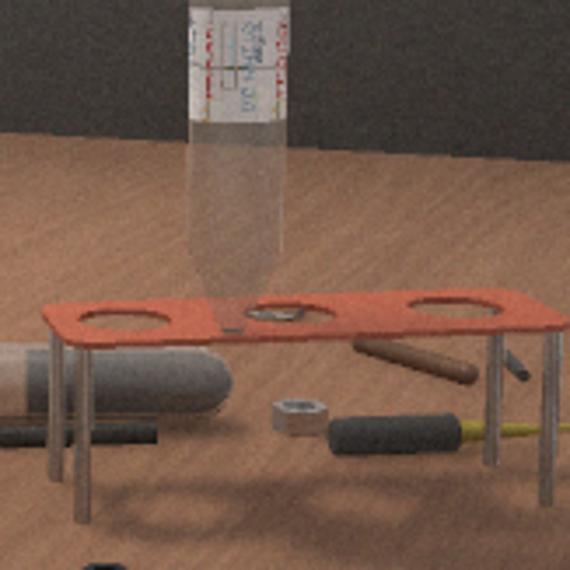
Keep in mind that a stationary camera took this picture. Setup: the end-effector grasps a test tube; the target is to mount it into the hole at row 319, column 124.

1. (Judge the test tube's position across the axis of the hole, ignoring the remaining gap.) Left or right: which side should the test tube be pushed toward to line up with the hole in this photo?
left
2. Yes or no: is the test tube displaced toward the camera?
Yes
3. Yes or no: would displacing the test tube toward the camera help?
No
